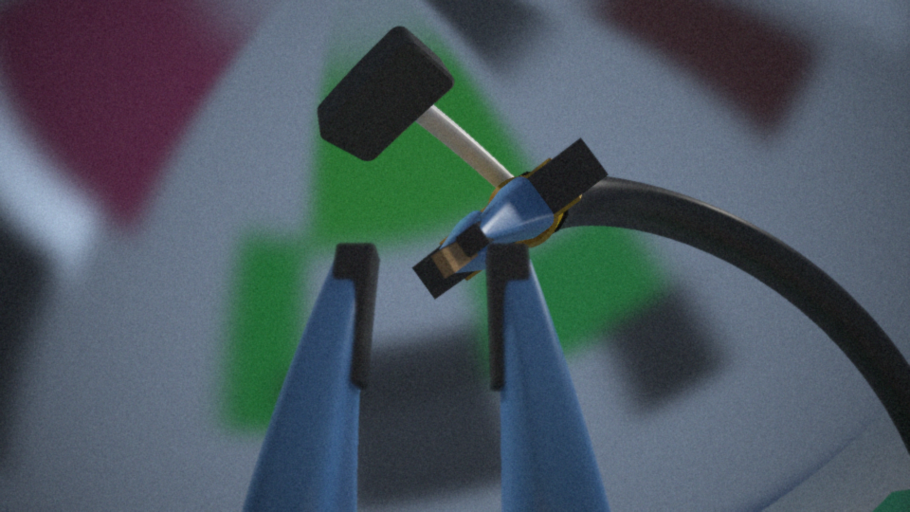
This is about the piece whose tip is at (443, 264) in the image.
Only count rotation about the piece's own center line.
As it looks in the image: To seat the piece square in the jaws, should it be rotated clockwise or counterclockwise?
Counterclockwise
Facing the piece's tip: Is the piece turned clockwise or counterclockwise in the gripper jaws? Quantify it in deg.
4 degrees clockwise
